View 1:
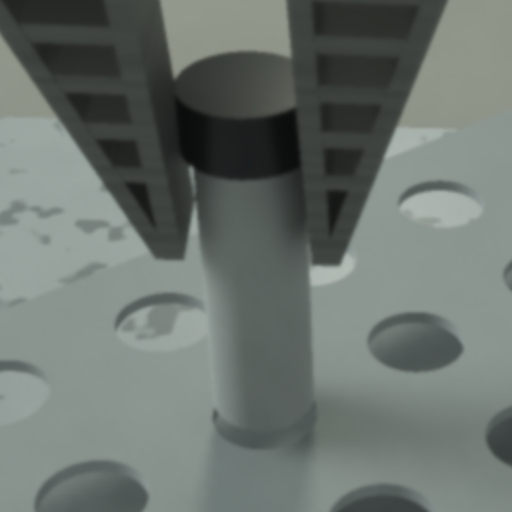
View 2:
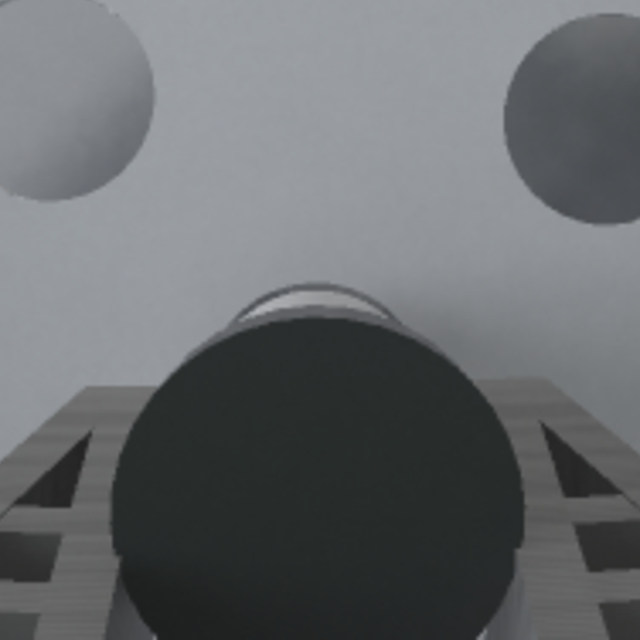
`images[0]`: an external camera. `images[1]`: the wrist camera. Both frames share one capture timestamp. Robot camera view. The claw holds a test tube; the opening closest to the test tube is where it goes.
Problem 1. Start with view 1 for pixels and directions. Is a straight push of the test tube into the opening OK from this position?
Yes. It's lined up and straight, so slide it straight in.

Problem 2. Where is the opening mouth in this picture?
[265, 414]

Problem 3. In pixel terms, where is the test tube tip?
[264, 402]

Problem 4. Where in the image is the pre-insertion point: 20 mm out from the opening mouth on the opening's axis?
[258, 302]

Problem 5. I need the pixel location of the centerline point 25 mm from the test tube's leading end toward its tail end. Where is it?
[255, 258]

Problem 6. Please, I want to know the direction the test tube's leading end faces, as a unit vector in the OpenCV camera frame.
[-0.04, 0.80, 0.60]

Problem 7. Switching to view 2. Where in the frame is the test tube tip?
[315, 392]

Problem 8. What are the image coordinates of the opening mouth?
[315, 389]

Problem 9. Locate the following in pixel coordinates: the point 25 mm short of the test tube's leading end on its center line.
[316, 438]

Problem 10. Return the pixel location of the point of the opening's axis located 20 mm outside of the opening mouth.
[316, 423]

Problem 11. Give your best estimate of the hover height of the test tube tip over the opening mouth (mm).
2

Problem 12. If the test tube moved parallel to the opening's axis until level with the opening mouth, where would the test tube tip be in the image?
[315, 389]

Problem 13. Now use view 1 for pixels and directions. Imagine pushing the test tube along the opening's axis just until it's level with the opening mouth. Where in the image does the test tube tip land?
[265, 414]
